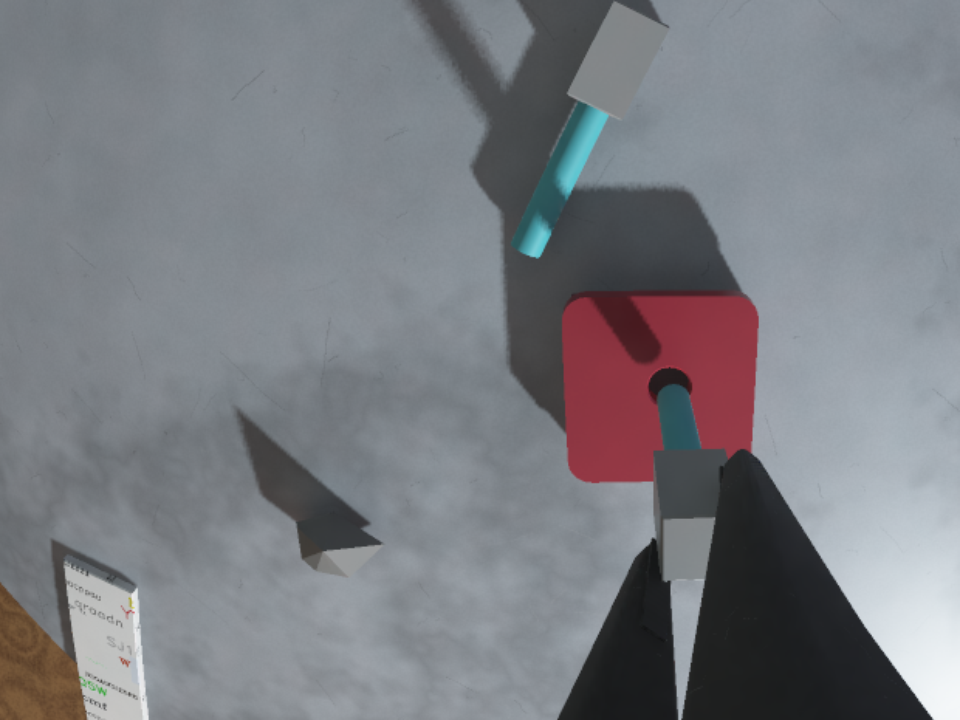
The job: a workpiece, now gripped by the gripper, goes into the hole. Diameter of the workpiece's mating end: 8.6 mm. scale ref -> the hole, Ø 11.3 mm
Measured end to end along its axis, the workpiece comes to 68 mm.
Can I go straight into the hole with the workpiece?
Yes. It's lined up and straight, so push it straight in.
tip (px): (673, 399)
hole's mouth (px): (669, 387)
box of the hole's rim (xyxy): [648, 368, 690, 406]
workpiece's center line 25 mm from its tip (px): (681, 443)
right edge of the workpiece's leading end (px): (689, 396)
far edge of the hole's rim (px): (672, 406)
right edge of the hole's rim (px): (689, 383)
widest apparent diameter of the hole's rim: 42 px
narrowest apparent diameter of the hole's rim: 38 px
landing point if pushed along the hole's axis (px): (671, 389)
